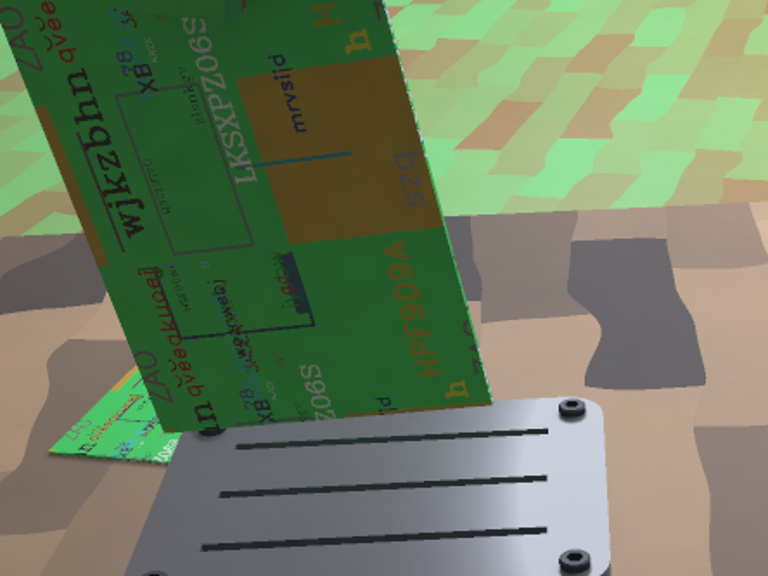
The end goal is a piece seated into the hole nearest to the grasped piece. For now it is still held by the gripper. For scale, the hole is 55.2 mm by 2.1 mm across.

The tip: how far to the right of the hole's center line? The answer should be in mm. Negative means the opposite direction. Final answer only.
-4.7
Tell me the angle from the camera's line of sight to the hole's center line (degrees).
57°
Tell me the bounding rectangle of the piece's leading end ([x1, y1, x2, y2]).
[172, 403, 485, 433]
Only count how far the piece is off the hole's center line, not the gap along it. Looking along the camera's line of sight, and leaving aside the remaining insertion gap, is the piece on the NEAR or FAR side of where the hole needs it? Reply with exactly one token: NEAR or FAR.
FAR
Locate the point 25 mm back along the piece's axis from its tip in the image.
(275, 271)
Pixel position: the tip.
(325, 419)
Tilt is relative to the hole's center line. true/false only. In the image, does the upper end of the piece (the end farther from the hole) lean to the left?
true
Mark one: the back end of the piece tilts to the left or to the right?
left
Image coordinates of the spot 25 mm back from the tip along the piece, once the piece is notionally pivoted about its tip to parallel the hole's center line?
(301, 268)
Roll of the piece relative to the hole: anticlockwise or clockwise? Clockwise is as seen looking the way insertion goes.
Clockwise
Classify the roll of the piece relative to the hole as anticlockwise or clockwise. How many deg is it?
Clockwise, 12°
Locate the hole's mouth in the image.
(374, 539)
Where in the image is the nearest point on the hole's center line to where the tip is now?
(356, 418)
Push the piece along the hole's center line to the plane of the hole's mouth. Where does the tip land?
(343, 539)
